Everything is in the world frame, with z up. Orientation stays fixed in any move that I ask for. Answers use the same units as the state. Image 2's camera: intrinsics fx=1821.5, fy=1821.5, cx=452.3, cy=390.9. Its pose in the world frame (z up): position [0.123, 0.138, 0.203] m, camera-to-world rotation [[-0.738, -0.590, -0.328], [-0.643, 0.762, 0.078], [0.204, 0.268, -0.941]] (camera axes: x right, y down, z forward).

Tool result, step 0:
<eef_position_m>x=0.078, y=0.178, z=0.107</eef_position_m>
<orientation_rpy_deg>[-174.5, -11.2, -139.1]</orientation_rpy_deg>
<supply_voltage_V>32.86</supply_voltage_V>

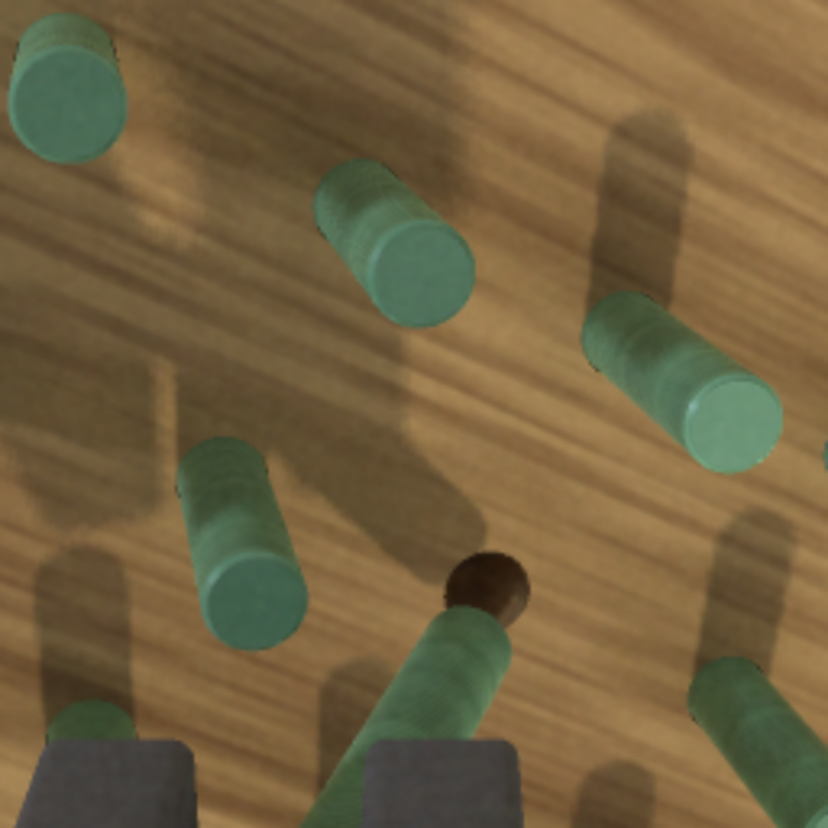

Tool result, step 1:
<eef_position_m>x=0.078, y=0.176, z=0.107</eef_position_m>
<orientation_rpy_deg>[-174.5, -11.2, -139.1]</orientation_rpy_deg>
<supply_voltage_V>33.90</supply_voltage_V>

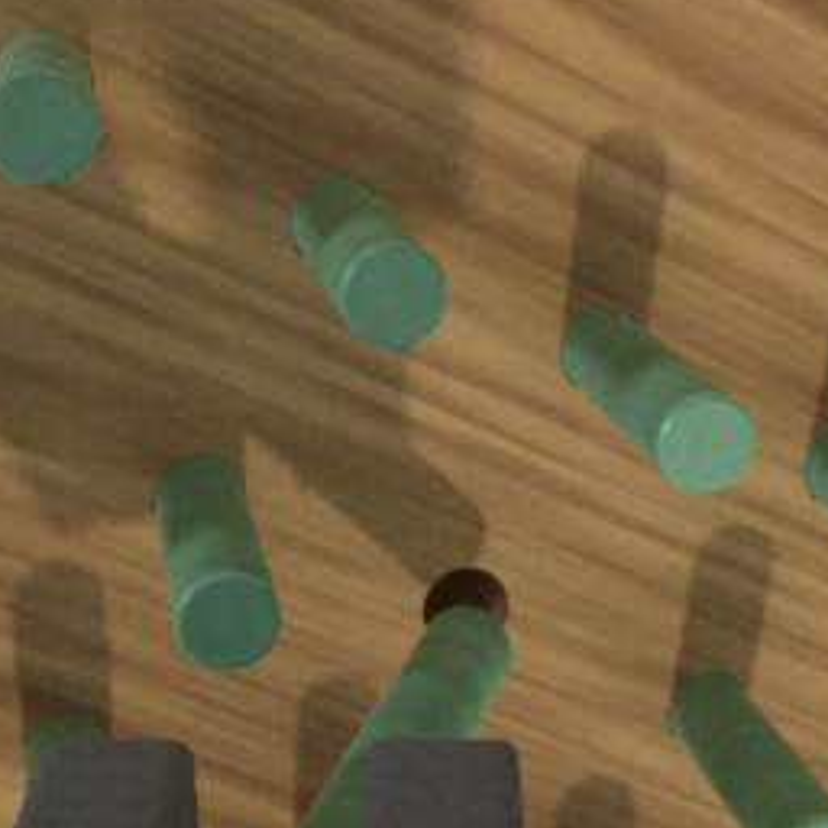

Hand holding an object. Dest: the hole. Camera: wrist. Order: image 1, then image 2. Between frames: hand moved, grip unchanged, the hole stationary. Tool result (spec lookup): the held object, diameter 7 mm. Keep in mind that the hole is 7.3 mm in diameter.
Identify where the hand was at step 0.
x=0.078, y=0.178, z=0.107
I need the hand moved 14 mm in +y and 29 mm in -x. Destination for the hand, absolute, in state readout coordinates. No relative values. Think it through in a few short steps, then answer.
Now at x=0.078, y=0.176, z=0.107
Move by x=-0.029, y=0.014, z=0.000
x: 0.078 - 0.029 = 0.049
y: 0.176 + 0.014 = 0.190
z: 0.107 + 0.000 = 0.107
Answer: x=0.049, y=0.190, z=0.107
